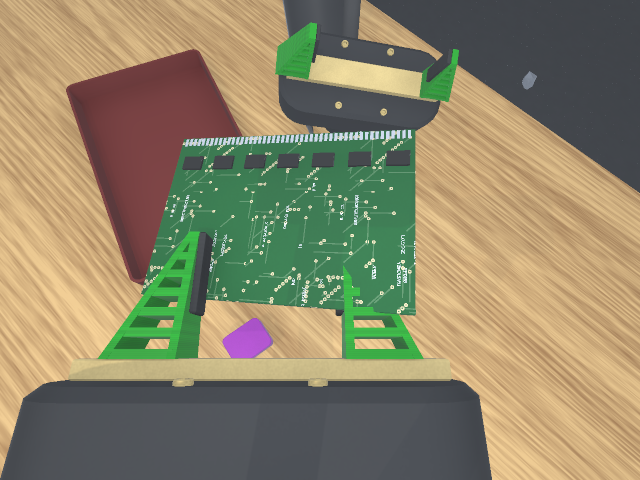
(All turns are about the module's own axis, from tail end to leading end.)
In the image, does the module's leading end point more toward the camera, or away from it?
away
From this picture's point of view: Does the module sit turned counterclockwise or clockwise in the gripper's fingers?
counterclockwise
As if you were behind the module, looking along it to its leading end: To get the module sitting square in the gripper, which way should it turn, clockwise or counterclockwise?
clockwise
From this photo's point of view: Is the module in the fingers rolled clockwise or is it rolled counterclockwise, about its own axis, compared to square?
counterclockwise
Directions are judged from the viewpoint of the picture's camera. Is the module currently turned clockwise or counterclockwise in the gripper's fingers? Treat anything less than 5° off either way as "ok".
counterclockwise
